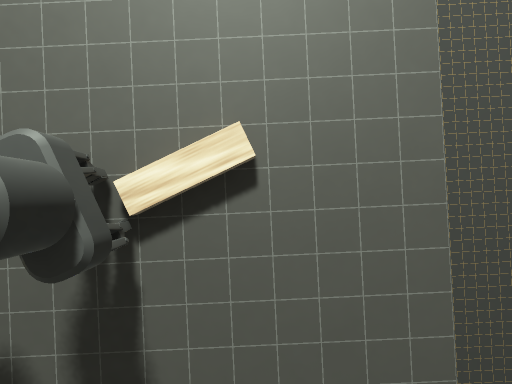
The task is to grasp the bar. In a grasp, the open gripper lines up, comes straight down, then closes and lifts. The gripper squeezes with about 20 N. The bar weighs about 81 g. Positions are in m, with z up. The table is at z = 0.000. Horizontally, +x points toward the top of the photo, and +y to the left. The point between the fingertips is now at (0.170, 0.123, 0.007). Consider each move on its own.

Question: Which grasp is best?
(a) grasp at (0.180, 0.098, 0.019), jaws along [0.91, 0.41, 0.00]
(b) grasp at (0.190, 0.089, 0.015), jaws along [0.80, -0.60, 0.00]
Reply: (a)

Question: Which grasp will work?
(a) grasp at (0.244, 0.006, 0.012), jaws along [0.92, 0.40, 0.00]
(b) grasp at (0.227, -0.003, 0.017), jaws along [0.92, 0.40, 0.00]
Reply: (b)

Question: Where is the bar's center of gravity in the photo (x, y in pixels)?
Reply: (186, 169)

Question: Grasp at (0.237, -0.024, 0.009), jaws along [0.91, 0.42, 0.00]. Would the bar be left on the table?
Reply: No.

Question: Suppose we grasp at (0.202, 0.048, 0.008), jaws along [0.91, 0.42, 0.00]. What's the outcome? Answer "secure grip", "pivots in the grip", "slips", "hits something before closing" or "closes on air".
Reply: secure grip

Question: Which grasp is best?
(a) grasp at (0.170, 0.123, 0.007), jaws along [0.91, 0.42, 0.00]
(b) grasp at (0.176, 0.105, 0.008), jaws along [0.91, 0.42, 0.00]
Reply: (b)

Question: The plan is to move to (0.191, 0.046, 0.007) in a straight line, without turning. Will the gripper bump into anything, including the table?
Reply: Yes
